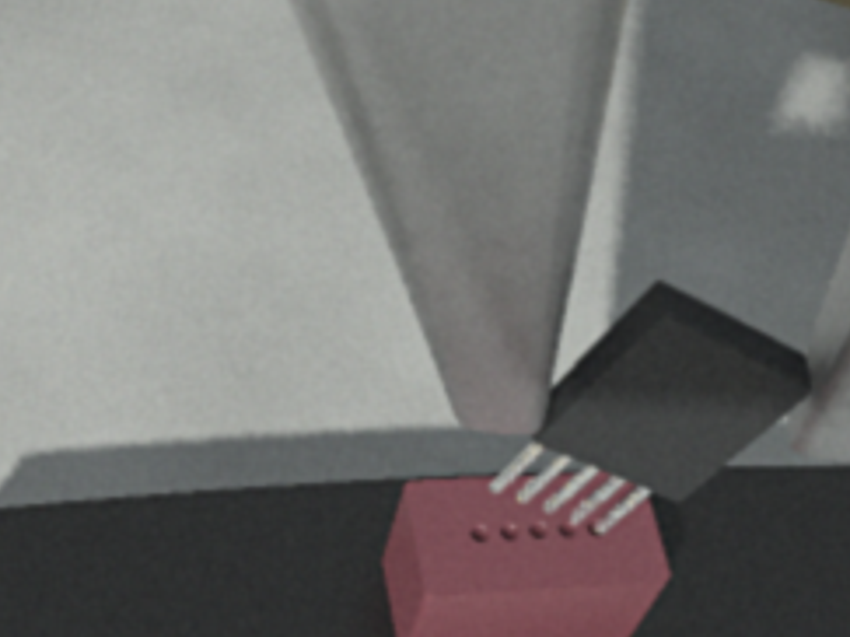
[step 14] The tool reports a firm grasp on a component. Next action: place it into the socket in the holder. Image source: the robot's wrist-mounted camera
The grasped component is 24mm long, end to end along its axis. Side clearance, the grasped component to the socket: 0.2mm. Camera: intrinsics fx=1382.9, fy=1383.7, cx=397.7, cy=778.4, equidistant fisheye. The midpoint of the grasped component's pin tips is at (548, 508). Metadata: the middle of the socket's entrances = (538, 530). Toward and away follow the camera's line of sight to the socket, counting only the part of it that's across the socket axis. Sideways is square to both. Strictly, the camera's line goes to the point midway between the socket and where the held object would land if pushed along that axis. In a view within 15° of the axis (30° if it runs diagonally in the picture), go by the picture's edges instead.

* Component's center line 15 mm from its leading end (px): (663, 404)
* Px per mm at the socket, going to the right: 12.2
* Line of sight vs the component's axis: 50 deg
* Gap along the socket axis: 3.4 mm
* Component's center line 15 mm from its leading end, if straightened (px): (601, 398)

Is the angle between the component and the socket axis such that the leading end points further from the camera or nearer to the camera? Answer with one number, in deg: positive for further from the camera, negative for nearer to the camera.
-12

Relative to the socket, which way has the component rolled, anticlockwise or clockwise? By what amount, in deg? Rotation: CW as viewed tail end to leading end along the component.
12 deg clockwise

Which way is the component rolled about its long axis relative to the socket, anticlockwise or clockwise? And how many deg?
12 deg clockwise

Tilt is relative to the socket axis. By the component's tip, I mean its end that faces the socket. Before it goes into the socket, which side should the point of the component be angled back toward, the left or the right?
It should be angled back toward the right.
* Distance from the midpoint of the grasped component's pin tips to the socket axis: 0.0 mm
